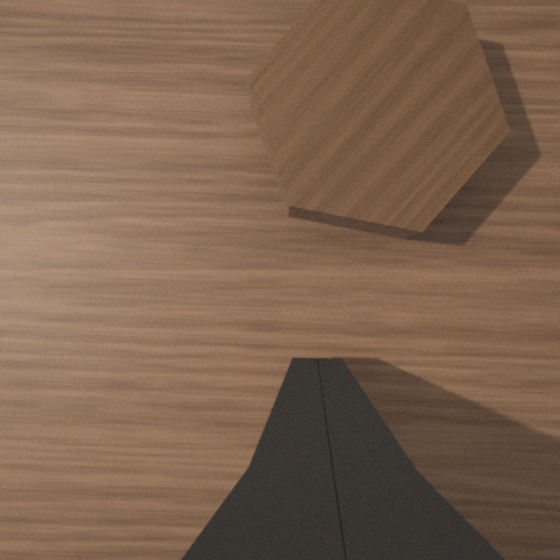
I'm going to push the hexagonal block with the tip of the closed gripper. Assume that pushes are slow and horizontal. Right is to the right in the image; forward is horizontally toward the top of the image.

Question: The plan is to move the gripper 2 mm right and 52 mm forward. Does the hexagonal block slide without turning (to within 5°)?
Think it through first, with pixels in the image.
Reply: The push goes from (315, 373) to (322, 173).
In the image, it goes mostly up.
The center of mass is at (370, 117).
The push's line passes left of the center of mass.
Pushing up, left of the center of mass, turns it clockwise.
Answer: No

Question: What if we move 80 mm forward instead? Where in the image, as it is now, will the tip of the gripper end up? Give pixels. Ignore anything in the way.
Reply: (315, 67)

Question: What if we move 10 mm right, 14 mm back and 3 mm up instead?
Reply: (355, 432)
